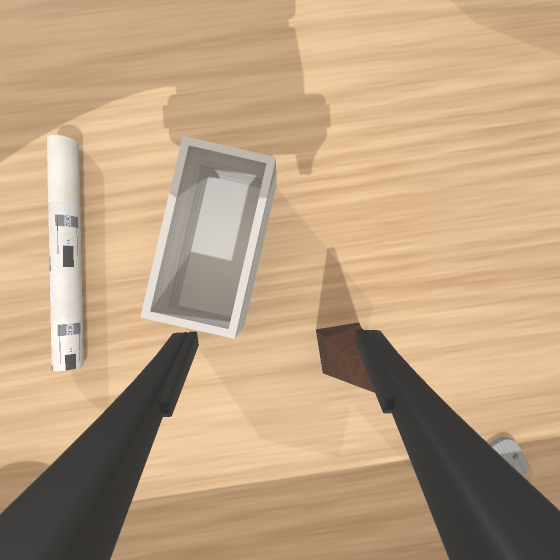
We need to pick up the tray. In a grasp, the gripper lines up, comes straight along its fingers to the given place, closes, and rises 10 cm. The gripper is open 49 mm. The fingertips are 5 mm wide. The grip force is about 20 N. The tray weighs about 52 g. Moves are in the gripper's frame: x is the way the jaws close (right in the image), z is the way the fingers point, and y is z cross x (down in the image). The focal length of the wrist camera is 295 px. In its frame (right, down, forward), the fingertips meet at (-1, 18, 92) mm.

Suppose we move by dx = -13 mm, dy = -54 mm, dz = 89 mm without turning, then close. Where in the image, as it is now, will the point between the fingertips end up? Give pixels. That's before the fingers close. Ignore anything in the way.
(248, 147)

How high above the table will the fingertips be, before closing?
42 mm

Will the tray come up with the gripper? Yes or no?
No
